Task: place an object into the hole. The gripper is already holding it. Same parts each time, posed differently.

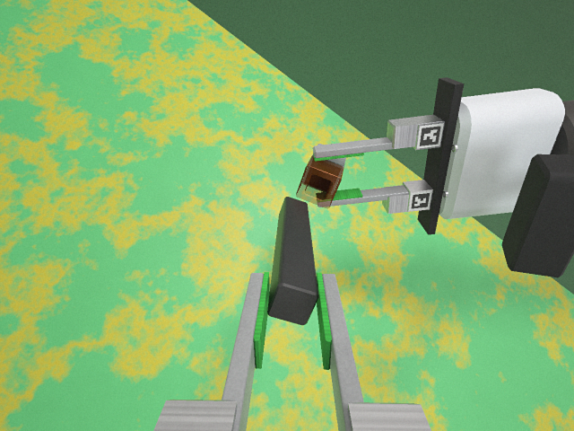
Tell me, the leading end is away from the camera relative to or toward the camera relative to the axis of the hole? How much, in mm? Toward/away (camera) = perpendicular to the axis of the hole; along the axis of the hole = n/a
9.3 mm away
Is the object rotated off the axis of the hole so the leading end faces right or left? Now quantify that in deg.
9° left
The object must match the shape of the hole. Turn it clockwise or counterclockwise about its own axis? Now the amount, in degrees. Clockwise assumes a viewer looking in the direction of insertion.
1° counterclockwise
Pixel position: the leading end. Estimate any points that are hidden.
(293, 209)
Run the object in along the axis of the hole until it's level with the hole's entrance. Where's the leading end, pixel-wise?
(300, 194)
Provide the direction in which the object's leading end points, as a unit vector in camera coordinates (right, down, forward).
[0.02, -0.38, 0.93]

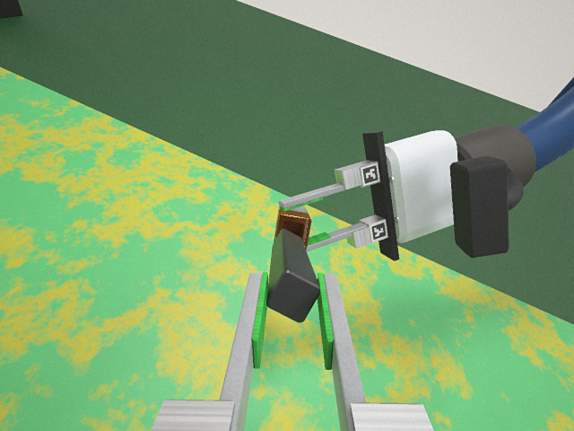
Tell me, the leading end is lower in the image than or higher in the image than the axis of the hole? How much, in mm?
0.8 mm higher
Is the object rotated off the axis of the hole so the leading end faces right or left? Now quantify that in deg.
1° left
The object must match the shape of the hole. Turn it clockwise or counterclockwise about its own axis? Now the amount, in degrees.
19° counterclockwise
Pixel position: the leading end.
(286, 242)
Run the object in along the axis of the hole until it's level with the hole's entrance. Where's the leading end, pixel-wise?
(286, 231)
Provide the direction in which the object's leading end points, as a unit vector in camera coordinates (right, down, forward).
[-0.03, -0.11, 0.99]

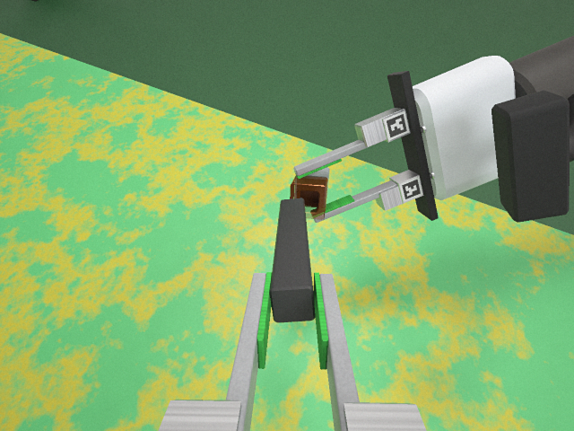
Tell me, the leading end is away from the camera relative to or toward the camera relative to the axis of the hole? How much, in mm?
0.3 mm toward
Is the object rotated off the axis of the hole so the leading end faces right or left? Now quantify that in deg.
8° left
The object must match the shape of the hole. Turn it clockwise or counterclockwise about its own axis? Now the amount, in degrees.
7° clockwise
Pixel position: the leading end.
(293, 209)
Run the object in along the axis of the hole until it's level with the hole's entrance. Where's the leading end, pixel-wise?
(297, 198)
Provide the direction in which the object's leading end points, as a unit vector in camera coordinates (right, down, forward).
[0.02, -0.38, 0.93]

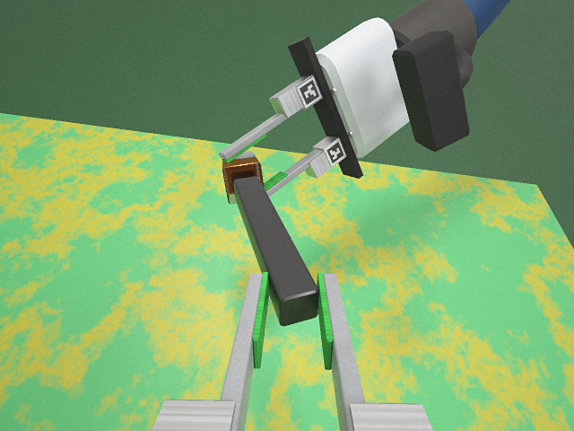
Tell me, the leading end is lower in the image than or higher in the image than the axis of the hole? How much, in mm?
2.0 mm higher
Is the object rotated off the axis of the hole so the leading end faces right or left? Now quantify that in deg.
7° left
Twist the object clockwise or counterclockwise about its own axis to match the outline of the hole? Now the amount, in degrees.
2° counterclockwise
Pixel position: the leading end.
(246, 188)
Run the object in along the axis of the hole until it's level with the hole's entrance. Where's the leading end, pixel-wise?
(244, 180)
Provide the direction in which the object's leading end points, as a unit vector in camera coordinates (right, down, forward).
[-0.31, -0.53, 0.79]

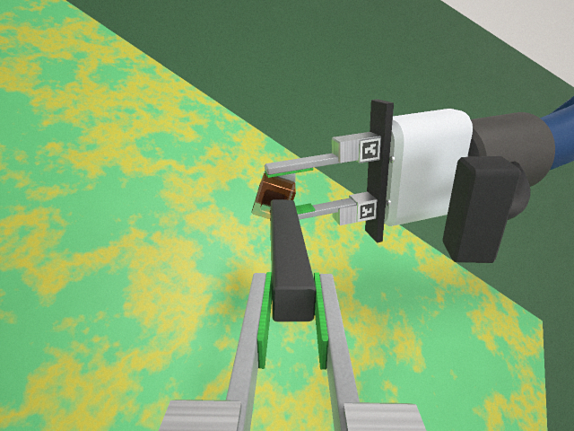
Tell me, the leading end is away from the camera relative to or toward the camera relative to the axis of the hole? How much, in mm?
2.1 mm toward
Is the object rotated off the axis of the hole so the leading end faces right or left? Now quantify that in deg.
4° left
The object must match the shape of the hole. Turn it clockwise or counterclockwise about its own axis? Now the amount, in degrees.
16° clockwise
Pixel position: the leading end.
(282, 210)
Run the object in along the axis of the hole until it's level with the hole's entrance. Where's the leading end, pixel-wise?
(283, 201)
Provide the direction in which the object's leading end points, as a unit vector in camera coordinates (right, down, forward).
[-0.06, -0.37, 0.93]

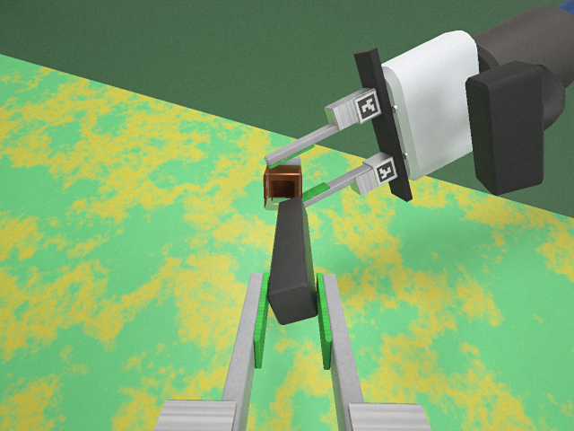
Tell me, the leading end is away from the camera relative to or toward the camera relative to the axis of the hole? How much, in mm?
6.8 mm away
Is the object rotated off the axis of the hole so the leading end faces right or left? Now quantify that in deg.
0°
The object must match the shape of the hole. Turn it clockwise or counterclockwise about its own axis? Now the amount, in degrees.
19° clockwise
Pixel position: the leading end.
(293, 209)
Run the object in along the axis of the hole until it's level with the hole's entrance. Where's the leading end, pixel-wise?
(293, 203)
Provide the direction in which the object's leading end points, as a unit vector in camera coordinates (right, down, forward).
[0.02, -0.38, 0.93]

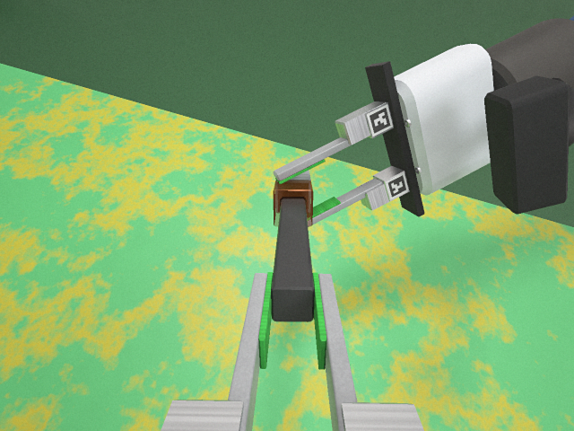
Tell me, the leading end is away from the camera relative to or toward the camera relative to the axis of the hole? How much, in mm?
0.0 mm
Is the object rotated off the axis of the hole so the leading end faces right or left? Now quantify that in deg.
0°
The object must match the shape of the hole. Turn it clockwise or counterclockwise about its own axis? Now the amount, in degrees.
0°
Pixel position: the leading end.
(293, 209)
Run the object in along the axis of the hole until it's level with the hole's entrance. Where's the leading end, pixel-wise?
(293, 209)
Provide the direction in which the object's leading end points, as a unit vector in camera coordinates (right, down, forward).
[0.02, -0.38, 0.93]

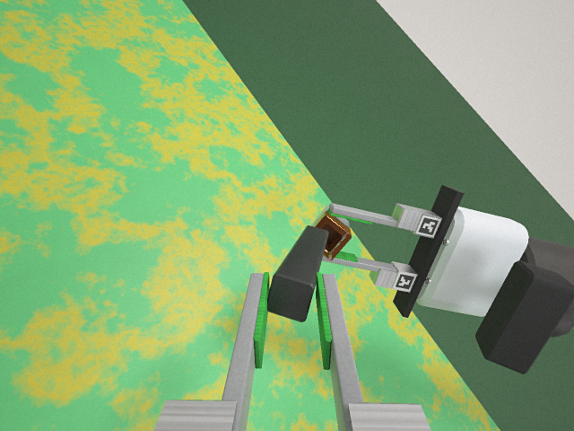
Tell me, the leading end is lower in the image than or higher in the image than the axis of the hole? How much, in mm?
6.0 mm higher
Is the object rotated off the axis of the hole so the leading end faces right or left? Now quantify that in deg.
2° right
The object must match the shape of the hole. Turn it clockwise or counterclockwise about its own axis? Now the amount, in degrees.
24° clockwise
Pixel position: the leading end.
(315, 238)
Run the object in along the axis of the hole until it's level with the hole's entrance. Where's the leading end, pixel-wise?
(317, 230)
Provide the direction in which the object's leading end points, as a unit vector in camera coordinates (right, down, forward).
[0.19, -0.15, 0.97]
